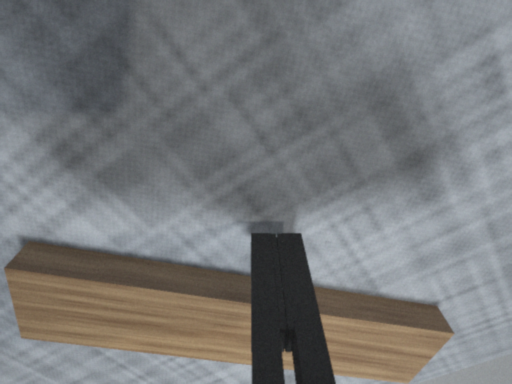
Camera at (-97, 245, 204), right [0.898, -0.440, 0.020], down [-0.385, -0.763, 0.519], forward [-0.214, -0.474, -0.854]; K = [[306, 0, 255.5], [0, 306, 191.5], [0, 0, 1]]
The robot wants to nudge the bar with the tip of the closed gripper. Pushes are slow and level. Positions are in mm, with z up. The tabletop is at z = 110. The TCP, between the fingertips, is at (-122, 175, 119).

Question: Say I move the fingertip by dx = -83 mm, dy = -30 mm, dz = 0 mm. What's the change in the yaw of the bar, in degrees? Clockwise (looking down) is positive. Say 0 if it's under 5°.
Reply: -30

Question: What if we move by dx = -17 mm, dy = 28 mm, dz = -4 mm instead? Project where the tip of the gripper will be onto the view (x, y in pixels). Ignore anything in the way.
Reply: (196, 198)

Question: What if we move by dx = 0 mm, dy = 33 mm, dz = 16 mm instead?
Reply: (229, 200)

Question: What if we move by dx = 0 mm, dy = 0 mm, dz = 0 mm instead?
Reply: (275, 244)

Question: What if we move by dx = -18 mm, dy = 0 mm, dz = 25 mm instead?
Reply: (227, 319)

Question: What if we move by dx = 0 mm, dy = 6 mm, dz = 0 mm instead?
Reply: (268, 232)

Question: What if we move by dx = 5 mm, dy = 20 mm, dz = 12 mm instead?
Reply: (267, 220)
